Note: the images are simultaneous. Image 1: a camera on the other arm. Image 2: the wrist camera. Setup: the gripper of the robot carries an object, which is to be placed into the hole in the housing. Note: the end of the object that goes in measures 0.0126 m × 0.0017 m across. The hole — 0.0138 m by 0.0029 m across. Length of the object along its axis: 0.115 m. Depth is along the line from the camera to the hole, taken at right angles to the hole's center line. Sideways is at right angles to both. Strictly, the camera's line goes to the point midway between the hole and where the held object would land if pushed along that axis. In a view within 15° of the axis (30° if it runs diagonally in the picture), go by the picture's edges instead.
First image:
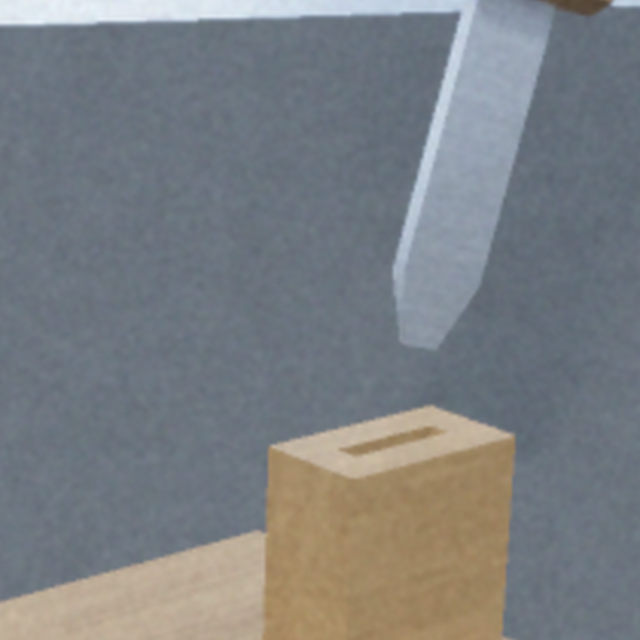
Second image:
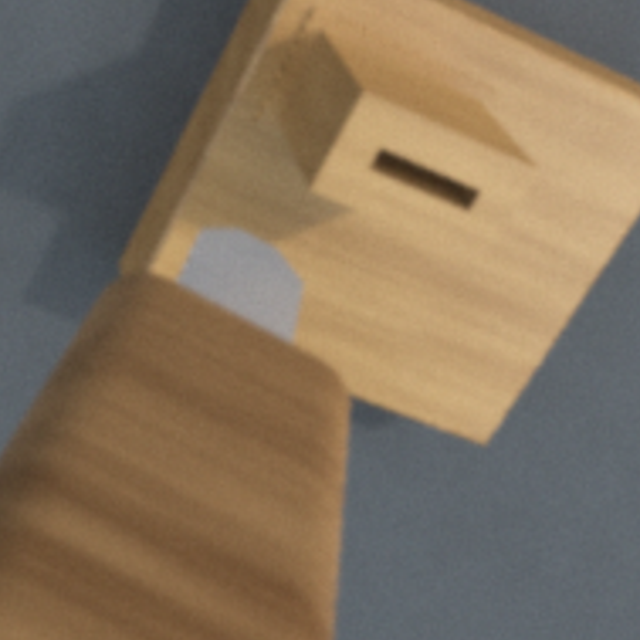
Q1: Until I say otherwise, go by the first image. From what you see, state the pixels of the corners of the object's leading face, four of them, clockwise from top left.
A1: x=400, y=343, x=430, y=348, x=435, y=350, x=405, y=344

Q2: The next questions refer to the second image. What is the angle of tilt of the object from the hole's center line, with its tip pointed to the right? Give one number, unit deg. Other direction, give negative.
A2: 8.4

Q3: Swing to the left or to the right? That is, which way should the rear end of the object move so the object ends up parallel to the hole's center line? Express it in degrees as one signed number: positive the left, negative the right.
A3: -8.4

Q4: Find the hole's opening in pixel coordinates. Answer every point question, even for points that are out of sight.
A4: x=425, y=180

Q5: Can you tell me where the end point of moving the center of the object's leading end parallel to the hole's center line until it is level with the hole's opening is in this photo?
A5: x=250, y=225

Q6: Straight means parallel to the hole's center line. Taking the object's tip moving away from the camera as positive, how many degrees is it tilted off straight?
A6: 13.7°

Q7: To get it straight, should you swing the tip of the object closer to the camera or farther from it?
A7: closer

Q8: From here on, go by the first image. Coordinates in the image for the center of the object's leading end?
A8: x=418, y=346

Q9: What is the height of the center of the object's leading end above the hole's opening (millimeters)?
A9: 4.6

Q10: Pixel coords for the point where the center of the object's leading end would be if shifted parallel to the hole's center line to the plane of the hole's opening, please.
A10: x=416, y=384

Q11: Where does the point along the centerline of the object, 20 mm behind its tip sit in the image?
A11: x=464, y=175

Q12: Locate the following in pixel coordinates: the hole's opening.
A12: x=393, y=440

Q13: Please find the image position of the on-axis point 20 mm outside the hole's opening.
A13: x=402, y=258

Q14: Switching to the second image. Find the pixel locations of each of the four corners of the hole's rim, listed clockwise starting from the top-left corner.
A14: x=380, y=147, x=481, y=191, x=468, y=211, x=368, y=169

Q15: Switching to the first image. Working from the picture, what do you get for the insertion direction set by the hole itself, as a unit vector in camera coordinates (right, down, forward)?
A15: [-0.03, 0.94, 0.35]

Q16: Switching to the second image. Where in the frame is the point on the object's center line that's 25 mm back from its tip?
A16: x=232, y=314

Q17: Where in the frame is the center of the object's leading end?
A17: x=256, y=241
